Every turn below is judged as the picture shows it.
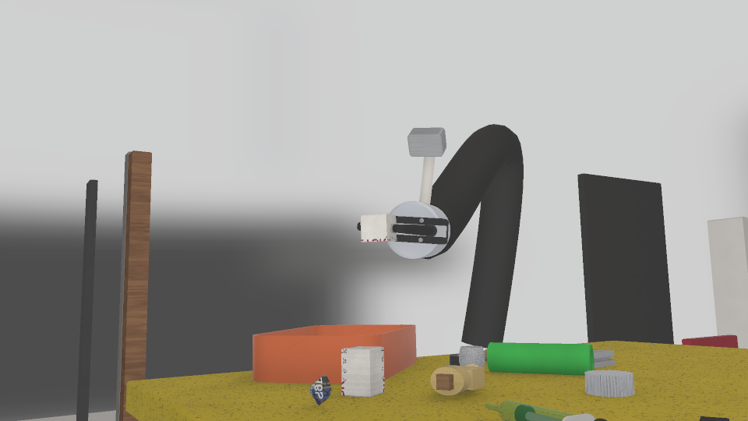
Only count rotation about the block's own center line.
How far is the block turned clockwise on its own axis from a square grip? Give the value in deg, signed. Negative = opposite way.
-6
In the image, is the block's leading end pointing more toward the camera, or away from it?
toward
